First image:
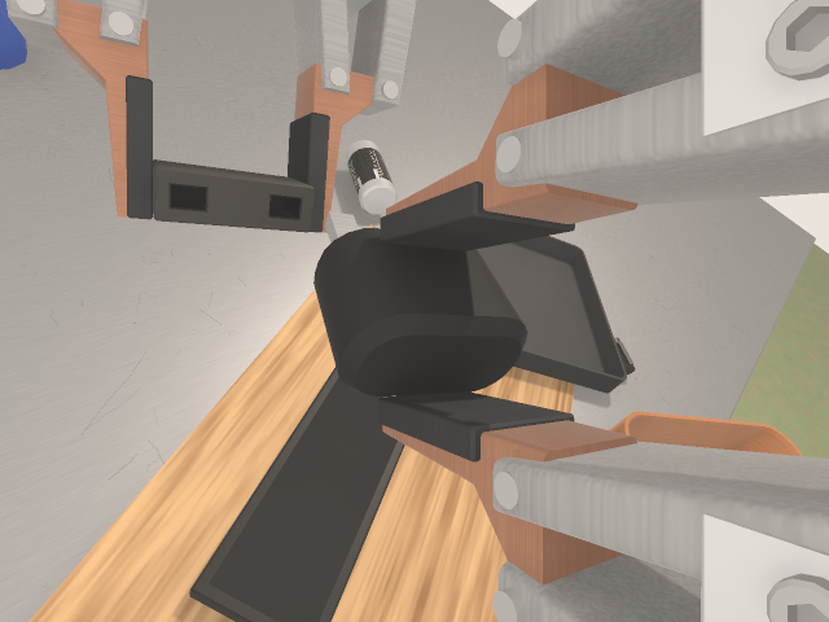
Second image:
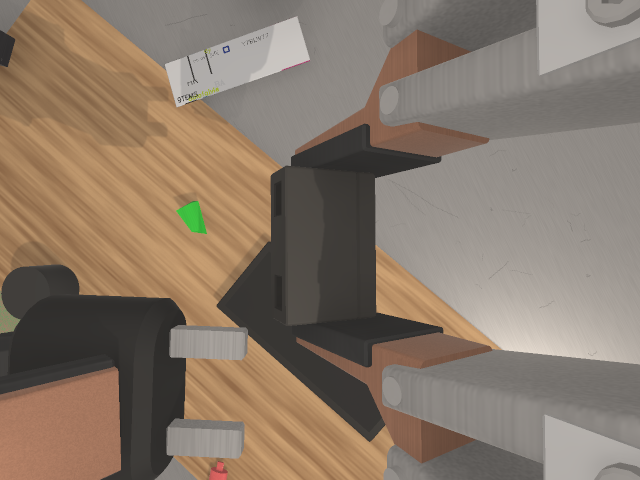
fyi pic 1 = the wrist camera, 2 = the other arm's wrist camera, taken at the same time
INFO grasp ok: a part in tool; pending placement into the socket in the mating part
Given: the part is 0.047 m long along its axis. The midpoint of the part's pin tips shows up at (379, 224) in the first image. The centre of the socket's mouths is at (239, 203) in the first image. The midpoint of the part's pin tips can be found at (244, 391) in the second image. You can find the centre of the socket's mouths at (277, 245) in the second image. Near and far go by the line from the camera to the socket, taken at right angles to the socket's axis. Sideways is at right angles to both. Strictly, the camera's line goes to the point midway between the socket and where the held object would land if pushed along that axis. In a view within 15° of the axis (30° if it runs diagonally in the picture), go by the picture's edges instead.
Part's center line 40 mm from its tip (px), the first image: (430, 338)
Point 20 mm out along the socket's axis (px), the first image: (256, 217)
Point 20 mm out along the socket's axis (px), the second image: (188, 246)
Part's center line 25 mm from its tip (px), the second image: (136, 386)
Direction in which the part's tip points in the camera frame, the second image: [1.00, 0.04, -0.02]
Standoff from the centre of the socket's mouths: 7.8 mm
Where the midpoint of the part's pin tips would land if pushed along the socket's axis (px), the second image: (277, 386)
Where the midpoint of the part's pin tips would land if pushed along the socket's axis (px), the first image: (367, 218)

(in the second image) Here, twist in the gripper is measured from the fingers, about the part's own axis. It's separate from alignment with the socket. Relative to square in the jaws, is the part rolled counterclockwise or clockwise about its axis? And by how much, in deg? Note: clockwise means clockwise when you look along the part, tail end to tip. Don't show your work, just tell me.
Clockwise, 1.7°

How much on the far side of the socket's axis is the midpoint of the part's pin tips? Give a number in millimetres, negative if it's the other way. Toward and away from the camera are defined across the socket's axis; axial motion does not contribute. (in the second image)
7.2

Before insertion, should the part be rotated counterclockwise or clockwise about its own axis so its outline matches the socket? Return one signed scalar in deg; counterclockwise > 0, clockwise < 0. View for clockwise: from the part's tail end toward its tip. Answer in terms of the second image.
1.7

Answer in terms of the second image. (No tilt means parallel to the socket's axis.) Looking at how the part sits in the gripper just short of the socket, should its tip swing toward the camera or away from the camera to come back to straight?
Its tip should swing 24.8° away from the camera.

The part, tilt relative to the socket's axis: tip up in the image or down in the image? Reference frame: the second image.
Down

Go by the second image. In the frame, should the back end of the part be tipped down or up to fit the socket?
down
